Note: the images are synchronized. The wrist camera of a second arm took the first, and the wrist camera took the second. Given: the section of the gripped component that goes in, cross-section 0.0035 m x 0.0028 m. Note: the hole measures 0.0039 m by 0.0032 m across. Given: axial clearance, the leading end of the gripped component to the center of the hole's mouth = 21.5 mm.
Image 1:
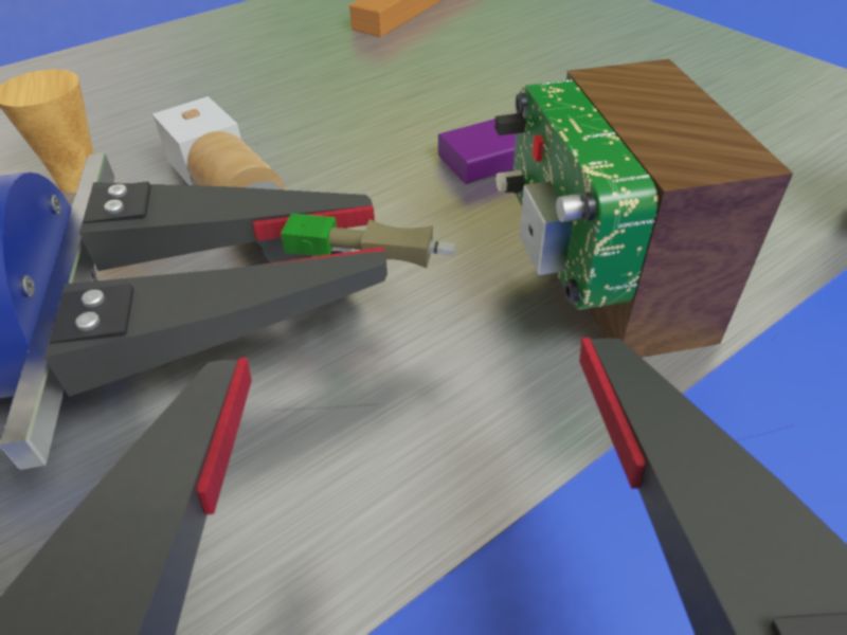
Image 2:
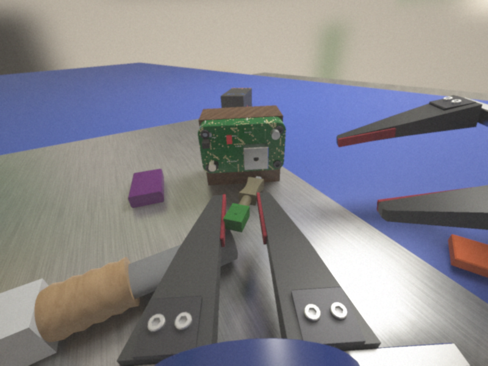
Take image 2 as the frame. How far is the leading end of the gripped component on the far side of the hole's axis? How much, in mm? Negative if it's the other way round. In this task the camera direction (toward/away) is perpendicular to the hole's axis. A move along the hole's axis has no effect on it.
3

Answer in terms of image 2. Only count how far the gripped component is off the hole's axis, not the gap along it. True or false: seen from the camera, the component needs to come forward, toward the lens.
True

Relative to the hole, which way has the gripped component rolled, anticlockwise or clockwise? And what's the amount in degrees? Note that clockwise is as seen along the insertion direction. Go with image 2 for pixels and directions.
Can't tell exactly from this view: somewhere between 29° clockwise and 6° anticlockwise. I'd look again from closer, or from another side.

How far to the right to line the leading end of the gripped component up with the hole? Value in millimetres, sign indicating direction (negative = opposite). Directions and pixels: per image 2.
1

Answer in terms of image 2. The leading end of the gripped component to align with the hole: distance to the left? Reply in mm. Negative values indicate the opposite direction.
-1

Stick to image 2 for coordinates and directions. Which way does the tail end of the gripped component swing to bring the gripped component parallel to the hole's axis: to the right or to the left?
right
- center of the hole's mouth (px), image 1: (530, 230)
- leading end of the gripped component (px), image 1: (454, 249)
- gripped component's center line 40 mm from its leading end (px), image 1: (313, 235)
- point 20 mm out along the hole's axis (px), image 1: (459, 240)
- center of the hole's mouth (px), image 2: (256, 159)
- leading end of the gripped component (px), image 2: (258, 177)
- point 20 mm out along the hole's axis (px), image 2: (258, 172)
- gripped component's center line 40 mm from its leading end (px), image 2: (237, 216)
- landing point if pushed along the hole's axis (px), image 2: (255, 162)
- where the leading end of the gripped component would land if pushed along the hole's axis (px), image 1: (529, 238)

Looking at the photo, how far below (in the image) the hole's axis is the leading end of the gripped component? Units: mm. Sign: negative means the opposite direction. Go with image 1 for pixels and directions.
2

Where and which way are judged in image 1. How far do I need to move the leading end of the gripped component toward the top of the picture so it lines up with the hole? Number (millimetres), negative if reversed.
2
